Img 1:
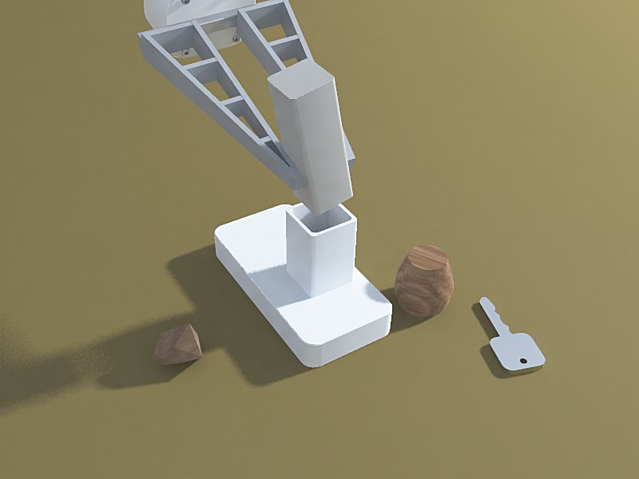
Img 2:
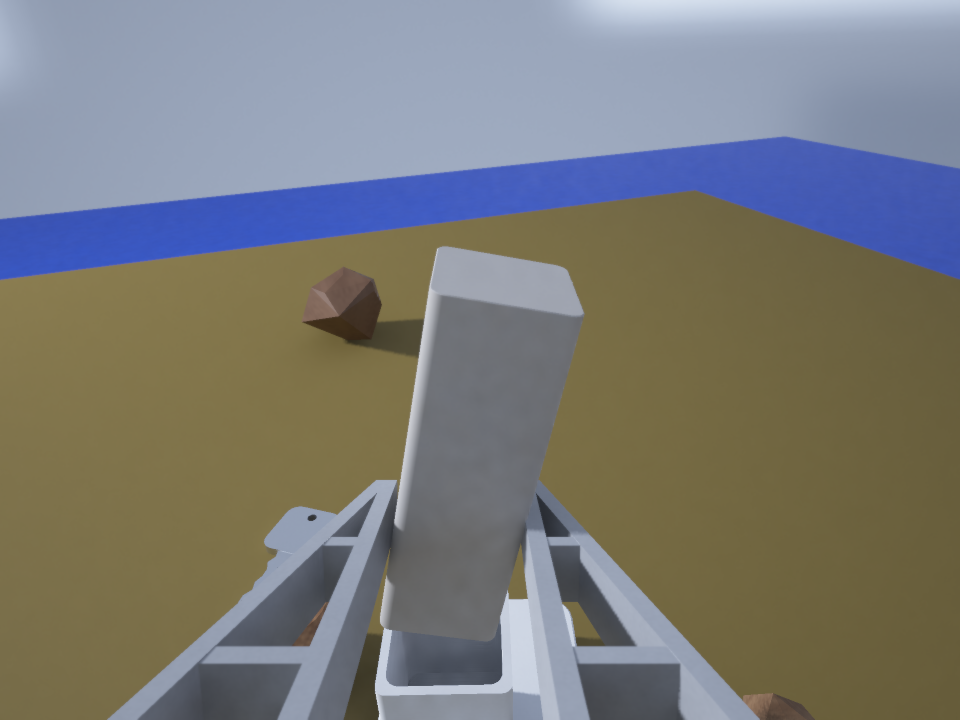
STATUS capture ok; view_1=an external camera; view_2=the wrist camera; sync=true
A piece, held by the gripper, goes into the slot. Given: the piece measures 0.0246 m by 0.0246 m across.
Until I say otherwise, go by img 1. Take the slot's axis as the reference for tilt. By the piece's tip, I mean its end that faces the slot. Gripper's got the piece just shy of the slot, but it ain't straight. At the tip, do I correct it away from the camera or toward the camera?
Toward

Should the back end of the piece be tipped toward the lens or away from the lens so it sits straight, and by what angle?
Away from the lens, 7.7°

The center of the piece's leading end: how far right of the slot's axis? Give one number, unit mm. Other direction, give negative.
0.9

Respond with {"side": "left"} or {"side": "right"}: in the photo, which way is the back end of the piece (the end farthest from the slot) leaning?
{"side": "left"}

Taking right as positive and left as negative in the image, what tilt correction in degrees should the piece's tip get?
-9.3°

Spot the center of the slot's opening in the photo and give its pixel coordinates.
(321, 214)

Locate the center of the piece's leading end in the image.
(323, 194)

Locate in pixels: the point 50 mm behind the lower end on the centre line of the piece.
(308, 120)

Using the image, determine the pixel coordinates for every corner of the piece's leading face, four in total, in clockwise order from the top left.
(292, 193), (329, 172), (354, 195), (316, 217)

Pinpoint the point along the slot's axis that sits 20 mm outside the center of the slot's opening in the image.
(321, 184)

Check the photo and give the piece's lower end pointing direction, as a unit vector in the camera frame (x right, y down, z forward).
[0.15, 0.68, 0.71]

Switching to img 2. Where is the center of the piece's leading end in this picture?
(440, 589)

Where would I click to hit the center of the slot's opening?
(446, 633)

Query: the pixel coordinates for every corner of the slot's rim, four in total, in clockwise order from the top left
(397, 590), (500, 587), (503, 684), (383, 686)

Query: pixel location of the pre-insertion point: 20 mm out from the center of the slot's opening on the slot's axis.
(441, 572)

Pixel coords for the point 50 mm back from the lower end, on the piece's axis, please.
(479, 400)

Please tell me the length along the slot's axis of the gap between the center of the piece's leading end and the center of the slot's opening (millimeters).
13.7 mm

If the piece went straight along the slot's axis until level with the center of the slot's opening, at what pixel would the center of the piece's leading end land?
(444, 630)

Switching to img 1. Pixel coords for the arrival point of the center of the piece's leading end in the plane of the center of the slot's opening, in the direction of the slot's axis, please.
(322, 214)

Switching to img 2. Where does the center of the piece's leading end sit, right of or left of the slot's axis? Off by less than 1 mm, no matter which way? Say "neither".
neither
